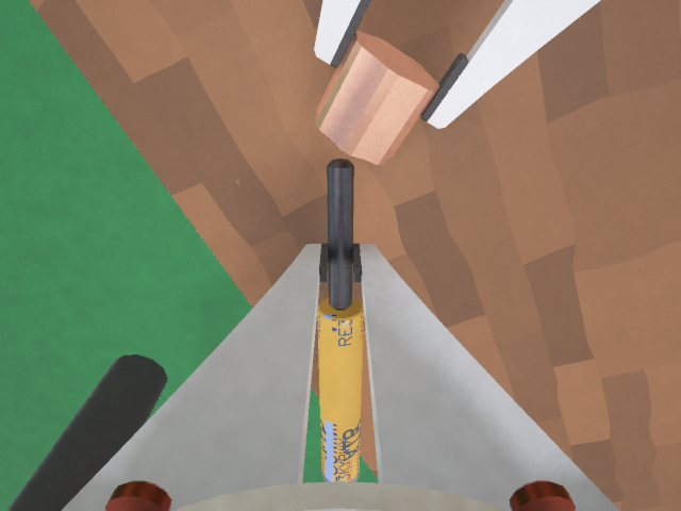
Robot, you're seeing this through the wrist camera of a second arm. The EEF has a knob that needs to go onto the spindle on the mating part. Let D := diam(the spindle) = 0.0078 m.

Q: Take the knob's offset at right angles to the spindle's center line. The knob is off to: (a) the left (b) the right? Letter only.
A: b
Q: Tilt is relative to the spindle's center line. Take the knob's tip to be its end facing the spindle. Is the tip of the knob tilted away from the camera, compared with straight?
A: Yes
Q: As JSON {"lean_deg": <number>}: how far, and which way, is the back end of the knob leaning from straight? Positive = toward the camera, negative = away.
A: {"lean_deg": 19}
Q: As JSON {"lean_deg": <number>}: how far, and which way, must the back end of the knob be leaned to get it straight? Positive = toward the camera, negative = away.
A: {"lean_deg": -19}
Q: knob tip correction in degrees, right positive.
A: 28
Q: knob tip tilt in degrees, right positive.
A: -28
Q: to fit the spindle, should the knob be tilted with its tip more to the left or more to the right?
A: right
